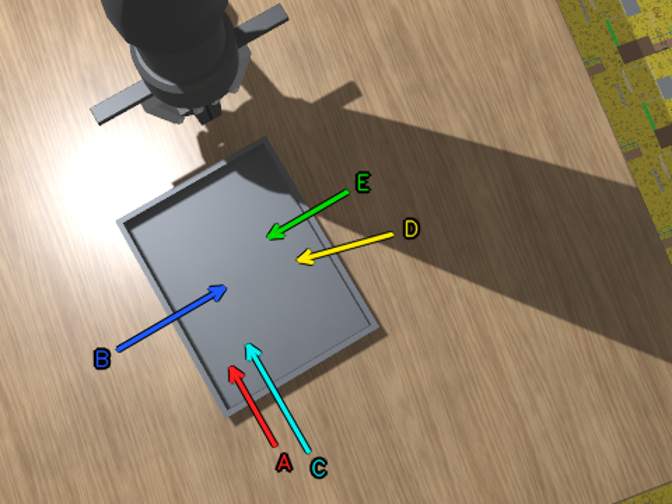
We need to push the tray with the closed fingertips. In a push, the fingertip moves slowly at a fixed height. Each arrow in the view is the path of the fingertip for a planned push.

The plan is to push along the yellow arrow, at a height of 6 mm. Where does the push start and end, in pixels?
From (391, 234) to (299, 259)

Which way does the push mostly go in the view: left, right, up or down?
left

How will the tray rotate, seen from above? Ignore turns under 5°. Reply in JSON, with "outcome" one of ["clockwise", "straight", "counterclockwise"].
{"outcome": "straight"}
